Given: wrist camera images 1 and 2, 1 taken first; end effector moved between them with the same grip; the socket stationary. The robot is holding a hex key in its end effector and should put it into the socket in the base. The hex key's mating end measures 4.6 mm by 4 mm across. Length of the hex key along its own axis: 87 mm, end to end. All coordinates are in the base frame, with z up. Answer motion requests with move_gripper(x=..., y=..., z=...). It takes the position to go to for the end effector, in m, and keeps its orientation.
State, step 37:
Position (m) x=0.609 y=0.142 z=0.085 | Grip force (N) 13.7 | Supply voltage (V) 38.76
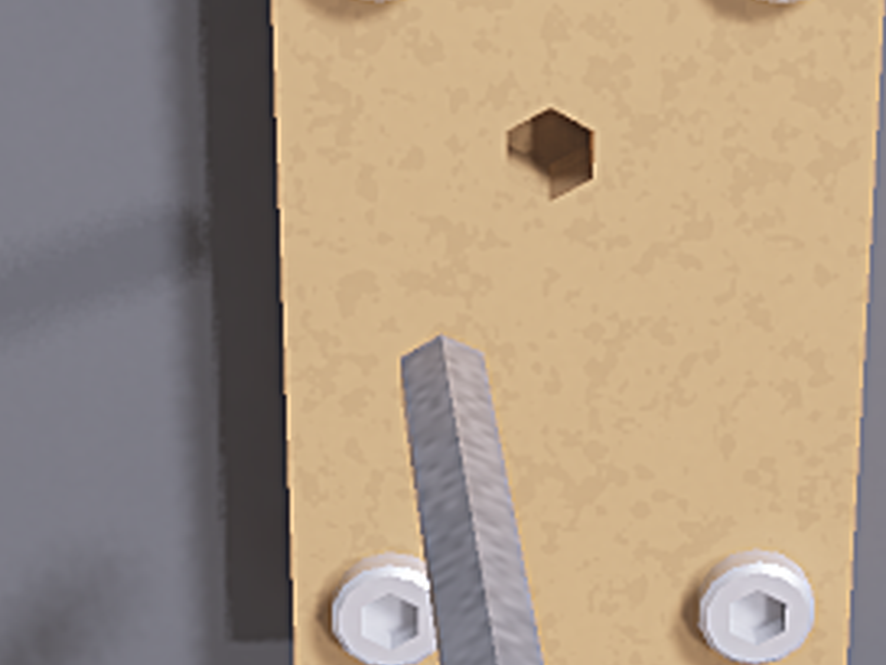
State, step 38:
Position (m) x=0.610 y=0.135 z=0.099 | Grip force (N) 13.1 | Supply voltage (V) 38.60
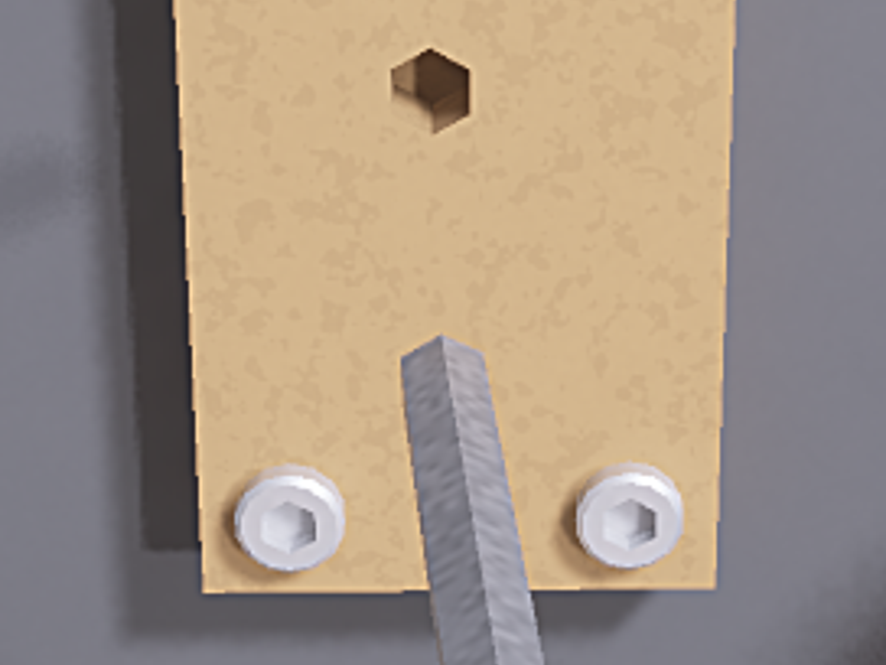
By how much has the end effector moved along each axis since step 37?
x=0.001 y=-0.007 z=0.014
